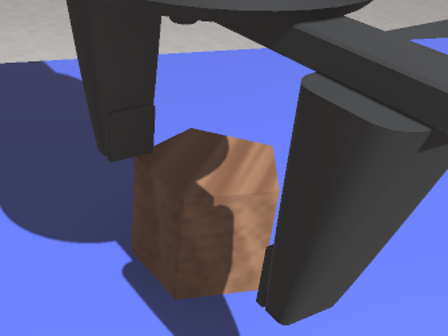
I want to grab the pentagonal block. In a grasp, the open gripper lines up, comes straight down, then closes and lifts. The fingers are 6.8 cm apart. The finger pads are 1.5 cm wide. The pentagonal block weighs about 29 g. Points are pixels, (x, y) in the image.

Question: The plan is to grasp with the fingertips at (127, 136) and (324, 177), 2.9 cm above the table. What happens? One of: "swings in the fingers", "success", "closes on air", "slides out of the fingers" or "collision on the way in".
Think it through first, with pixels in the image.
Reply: Way in: clear.
The fingers overlap it by 0.8 cm from their tips.
Width at the pads: 3.1 cm
Once gripped, the pads press on it about 20° from head-on.
Weight: about 29 g
Center of mass: (206, 212), 1.7 cm horizontally from the middle of where it's gripped
The pads can hold that.
Answer: success
